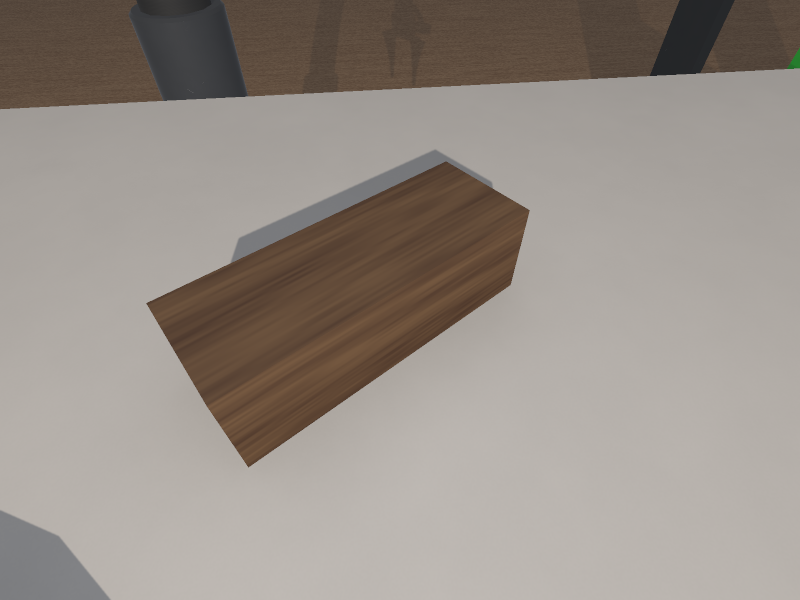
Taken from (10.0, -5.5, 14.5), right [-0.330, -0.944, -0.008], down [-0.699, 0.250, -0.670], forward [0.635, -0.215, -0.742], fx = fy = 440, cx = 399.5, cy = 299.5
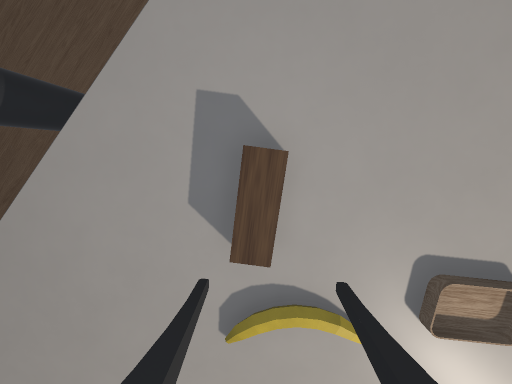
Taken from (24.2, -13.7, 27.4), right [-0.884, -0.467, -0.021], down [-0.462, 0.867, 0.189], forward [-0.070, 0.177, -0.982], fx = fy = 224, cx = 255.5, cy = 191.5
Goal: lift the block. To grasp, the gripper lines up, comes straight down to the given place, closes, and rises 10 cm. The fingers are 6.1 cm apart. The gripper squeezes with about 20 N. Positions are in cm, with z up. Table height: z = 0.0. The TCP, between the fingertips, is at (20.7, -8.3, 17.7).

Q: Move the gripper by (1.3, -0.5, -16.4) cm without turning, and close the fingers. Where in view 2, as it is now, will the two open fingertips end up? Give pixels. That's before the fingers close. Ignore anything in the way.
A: (232, 193) and (283, 194)

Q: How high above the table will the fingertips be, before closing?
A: 1.3 cm

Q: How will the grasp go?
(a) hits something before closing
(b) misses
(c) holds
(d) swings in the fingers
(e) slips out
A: c
